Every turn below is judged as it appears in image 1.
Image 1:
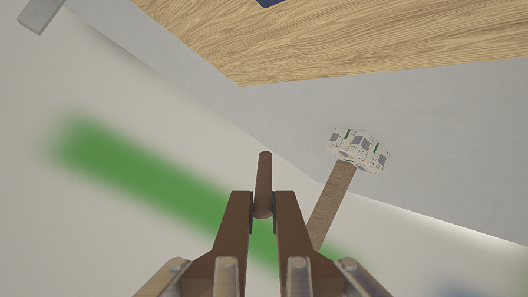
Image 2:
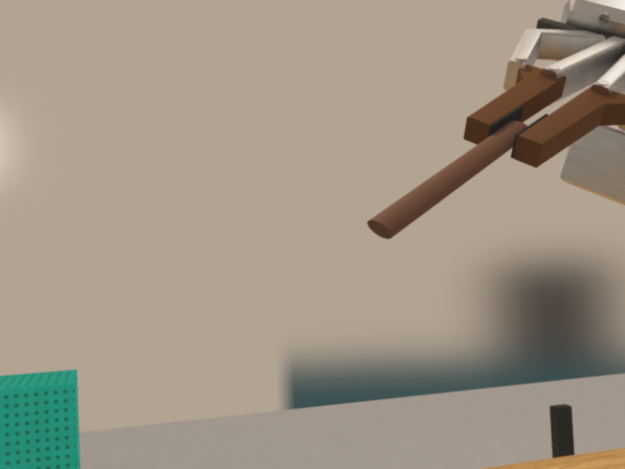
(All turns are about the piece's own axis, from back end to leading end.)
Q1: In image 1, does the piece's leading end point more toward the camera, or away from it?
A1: away
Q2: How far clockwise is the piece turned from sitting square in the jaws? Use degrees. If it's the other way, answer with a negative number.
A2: -5
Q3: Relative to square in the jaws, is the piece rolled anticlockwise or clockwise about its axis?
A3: anticlockwise
